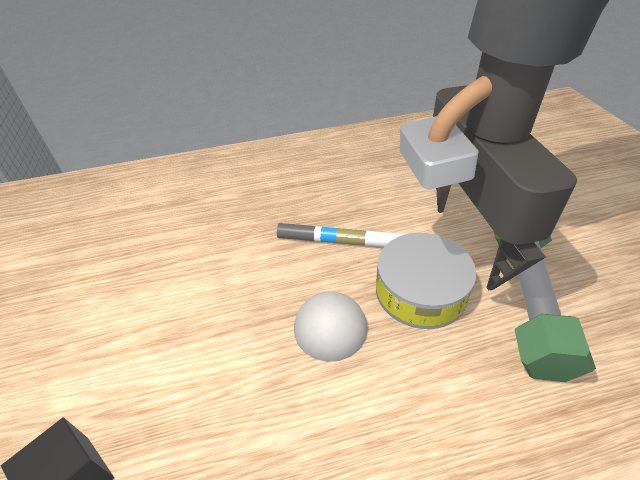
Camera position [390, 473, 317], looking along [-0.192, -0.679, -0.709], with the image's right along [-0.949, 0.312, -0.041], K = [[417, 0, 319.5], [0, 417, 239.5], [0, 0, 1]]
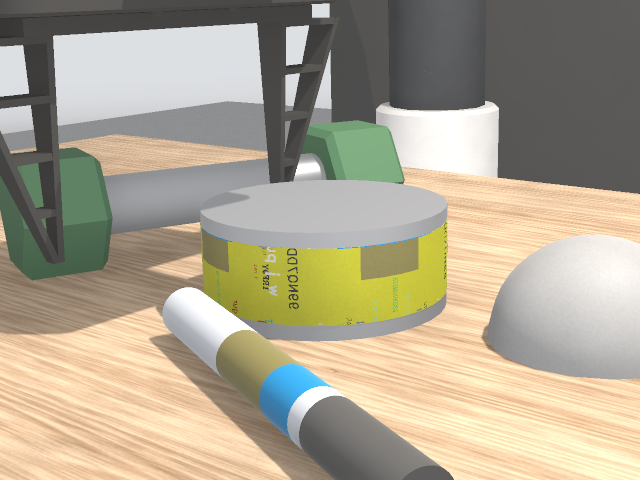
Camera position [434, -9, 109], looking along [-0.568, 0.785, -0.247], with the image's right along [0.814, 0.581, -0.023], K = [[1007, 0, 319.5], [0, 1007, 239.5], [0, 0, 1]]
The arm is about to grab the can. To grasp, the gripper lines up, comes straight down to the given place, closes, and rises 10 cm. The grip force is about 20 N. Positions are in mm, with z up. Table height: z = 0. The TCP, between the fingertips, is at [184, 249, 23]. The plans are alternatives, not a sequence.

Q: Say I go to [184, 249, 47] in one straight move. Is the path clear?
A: Yes.

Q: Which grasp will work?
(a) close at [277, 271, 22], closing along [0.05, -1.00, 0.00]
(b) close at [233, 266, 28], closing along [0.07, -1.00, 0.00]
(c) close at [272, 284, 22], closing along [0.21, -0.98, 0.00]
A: (b)

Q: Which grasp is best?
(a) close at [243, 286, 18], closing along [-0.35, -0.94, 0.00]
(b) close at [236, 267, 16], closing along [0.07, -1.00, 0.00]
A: (b)

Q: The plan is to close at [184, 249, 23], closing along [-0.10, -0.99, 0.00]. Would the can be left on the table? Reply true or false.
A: true

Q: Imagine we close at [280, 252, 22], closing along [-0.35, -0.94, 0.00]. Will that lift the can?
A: No

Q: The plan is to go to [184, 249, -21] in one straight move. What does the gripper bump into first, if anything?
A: The table

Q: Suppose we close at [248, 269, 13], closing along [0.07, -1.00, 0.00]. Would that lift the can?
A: Yes

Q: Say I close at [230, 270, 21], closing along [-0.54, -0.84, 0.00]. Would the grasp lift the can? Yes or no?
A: Yes

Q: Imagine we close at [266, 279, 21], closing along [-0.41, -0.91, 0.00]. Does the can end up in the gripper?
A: No.

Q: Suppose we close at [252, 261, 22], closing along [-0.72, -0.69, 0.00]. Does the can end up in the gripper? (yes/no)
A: yes
